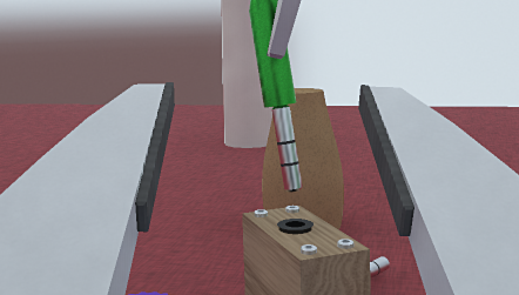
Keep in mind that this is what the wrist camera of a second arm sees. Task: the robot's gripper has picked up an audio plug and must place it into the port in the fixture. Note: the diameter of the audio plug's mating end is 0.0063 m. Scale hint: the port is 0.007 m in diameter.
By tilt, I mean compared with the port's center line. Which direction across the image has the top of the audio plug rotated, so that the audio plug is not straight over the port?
Left
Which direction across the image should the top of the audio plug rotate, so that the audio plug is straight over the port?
Right
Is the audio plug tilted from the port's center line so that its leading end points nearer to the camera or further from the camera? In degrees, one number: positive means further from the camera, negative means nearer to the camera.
-6
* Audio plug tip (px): [293, 190]
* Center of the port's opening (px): [295, 224]
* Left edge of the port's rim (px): [285, 224]
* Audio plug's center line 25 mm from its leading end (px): [282, 119]
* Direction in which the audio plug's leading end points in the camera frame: [0.15, 0.99, -0.07]
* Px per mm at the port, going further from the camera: 0.9
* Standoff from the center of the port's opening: 12 mm
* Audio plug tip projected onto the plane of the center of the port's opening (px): [294, 224]
